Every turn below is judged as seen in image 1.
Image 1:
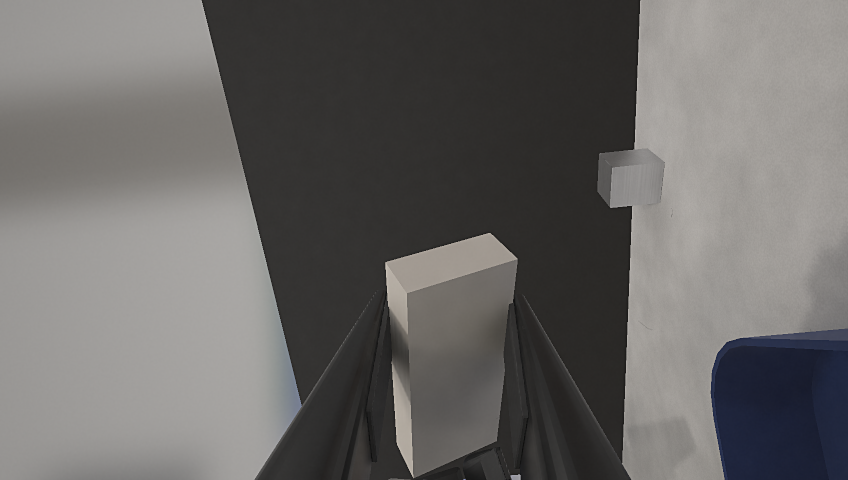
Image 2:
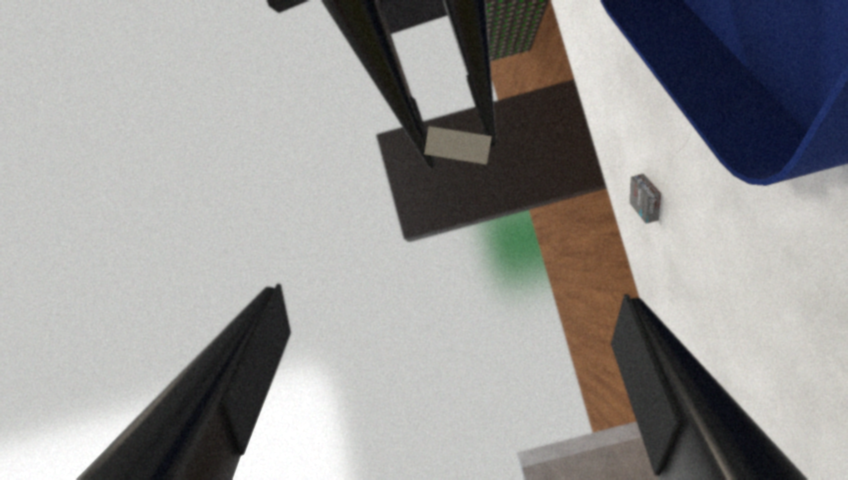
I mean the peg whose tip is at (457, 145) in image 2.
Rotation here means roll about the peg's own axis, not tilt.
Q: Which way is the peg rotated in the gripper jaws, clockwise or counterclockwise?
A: counterclockwise

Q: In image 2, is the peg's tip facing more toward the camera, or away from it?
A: toward

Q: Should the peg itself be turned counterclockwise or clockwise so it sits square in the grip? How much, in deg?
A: 28.6° clockwise
